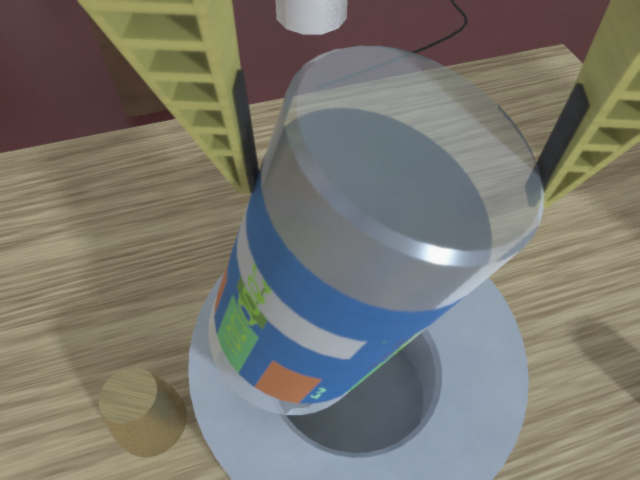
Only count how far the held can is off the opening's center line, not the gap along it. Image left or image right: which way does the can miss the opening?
Image left
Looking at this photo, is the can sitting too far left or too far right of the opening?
It's sitting too far left.
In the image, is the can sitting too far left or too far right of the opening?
Left
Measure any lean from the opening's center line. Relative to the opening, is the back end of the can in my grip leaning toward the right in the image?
Yes
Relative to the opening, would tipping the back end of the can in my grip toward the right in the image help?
No
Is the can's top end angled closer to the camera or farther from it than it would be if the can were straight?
It's angled closer to the camera.
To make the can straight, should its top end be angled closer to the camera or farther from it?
It should be angled farther from the camera.
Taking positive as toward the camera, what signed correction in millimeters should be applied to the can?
+8.2 mm
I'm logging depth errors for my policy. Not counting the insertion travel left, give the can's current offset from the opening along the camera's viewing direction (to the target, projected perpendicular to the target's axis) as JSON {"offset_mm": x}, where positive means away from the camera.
{"offset_mm": 8.2}
